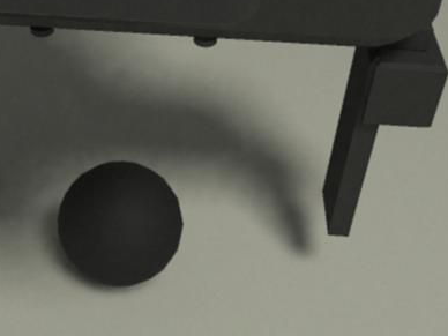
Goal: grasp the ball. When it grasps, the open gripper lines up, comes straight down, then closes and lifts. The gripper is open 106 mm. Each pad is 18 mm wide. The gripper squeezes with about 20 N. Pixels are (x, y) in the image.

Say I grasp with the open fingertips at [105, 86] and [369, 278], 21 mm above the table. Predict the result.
The fingers miss it, and close on air.
